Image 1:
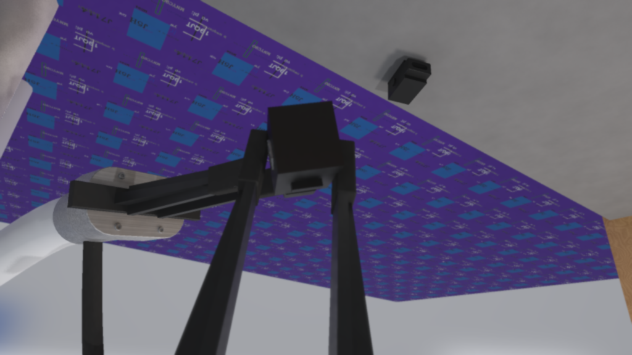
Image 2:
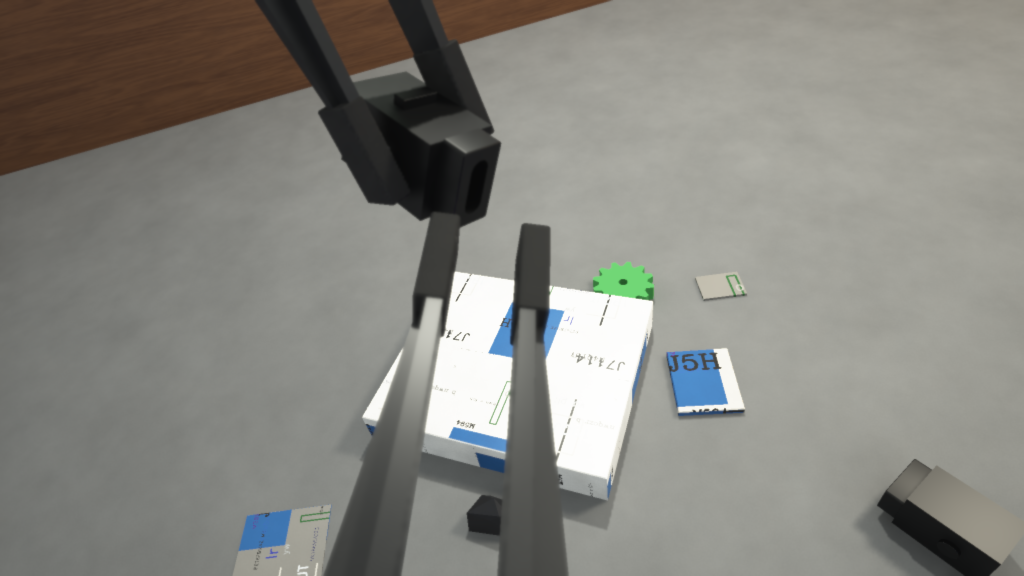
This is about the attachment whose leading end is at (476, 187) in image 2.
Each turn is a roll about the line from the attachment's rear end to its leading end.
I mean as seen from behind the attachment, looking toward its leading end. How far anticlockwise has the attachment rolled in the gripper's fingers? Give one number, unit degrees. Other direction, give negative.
16

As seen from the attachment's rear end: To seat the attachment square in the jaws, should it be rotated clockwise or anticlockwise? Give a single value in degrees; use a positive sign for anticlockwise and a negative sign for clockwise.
-16

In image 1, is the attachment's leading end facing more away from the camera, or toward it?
Away

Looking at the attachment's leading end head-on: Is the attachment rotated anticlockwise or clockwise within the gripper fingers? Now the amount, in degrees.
Clockwise, 16°
